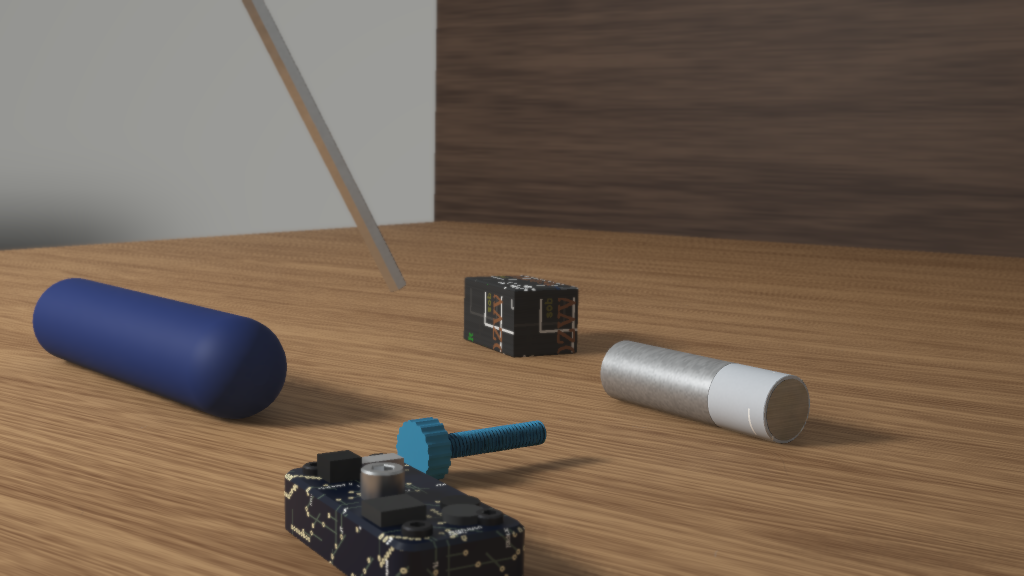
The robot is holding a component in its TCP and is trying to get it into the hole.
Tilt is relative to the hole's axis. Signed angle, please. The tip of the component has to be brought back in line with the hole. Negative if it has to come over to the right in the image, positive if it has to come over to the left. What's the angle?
26.0°
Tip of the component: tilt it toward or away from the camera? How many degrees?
Toward, 12.8°
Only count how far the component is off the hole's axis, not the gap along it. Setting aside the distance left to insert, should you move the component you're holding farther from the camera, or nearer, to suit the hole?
Nearer
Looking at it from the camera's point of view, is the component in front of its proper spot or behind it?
behind
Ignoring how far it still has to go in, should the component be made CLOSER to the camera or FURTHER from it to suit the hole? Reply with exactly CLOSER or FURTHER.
CLOSER
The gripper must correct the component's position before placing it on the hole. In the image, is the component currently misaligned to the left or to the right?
To the right
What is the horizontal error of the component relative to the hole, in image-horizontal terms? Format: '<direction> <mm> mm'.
right 3 mm
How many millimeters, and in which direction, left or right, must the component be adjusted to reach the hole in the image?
3 mm, left
